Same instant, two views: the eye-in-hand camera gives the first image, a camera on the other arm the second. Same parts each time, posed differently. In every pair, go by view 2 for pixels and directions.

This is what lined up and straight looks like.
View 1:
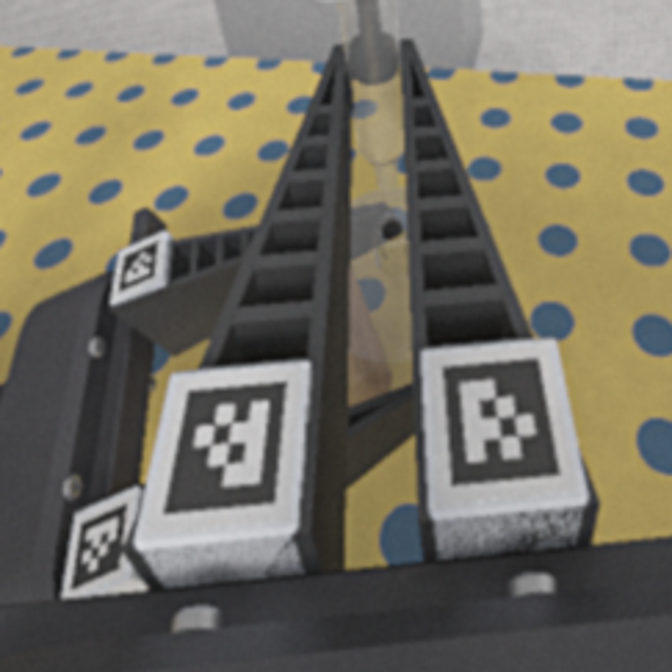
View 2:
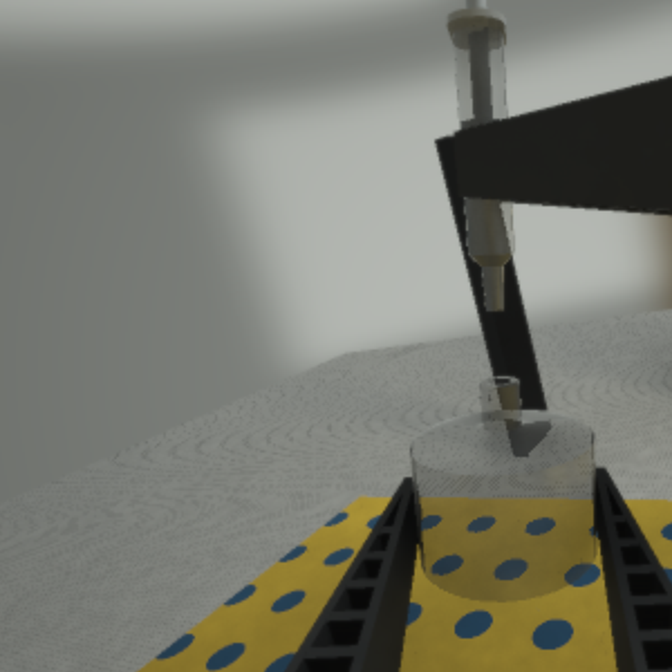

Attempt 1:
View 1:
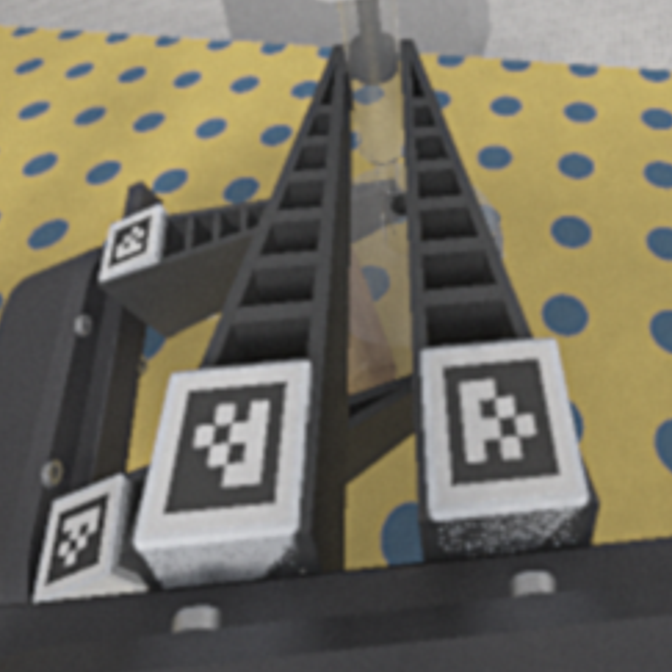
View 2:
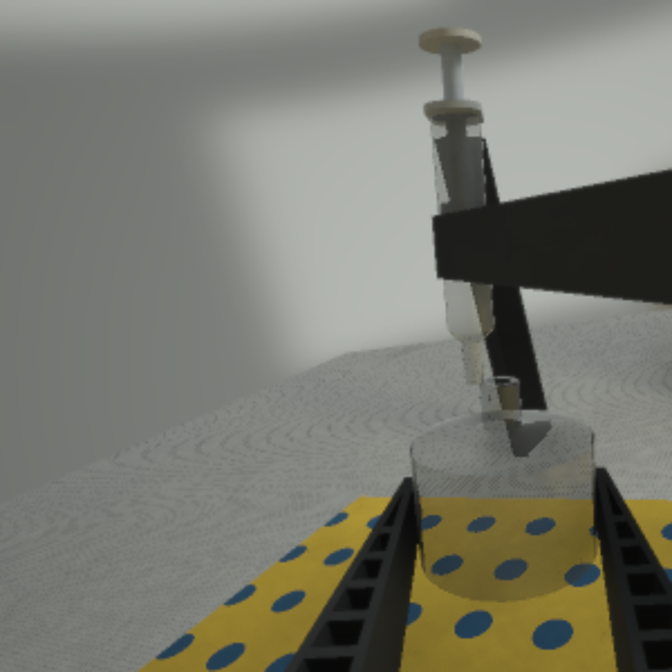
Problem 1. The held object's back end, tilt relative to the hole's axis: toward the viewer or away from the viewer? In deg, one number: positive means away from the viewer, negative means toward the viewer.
-1
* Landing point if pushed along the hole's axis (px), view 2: (474, 385)

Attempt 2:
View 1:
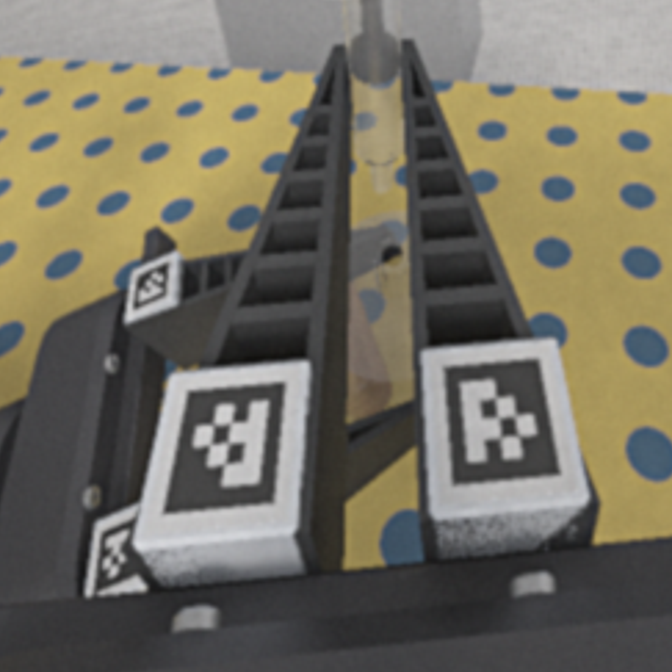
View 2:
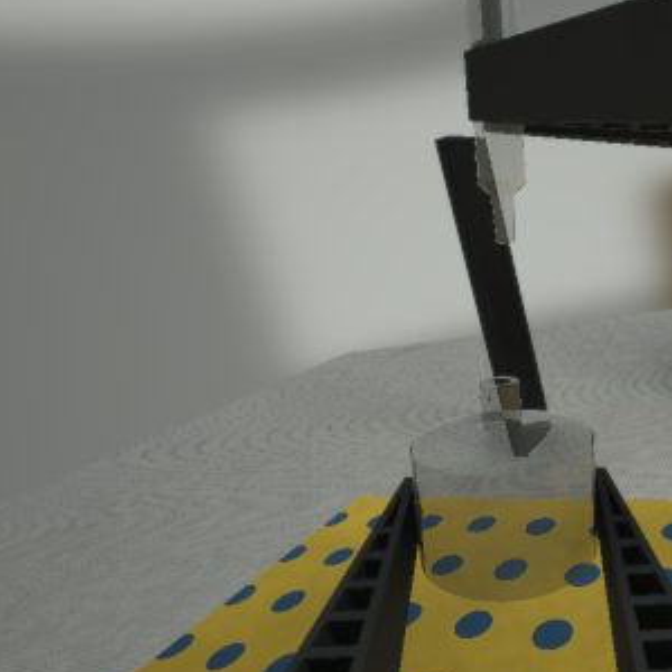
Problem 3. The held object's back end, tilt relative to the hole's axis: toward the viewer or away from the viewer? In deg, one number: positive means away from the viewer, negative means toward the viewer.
2
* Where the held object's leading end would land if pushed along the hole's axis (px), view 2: (513, 381)

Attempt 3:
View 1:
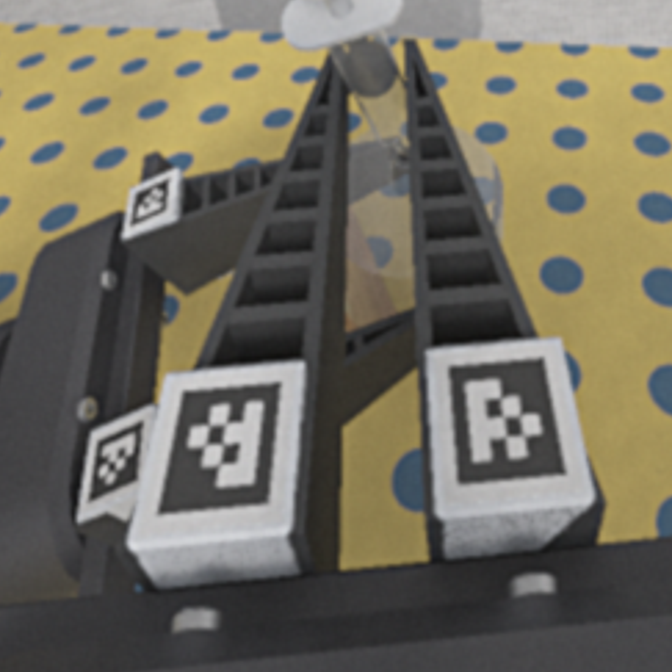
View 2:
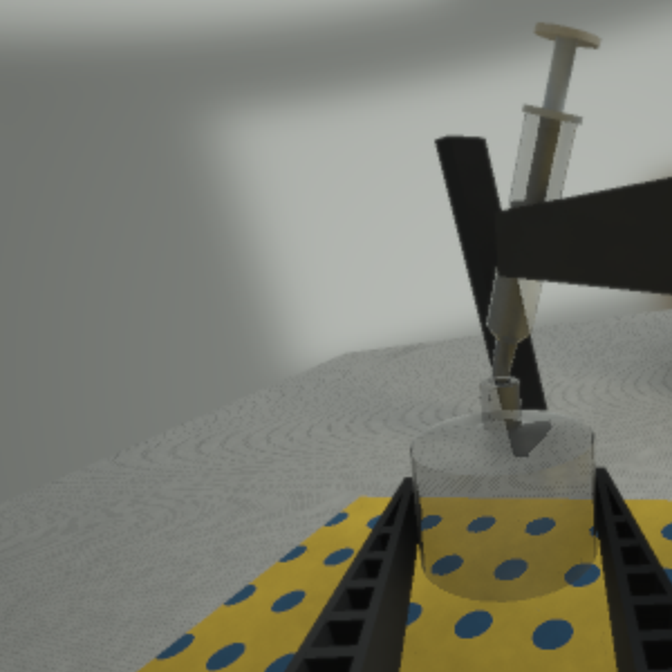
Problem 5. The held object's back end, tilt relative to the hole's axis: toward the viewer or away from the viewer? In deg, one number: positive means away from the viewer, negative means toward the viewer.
-12
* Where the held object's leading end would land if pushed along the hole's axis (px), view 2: (499, 381)
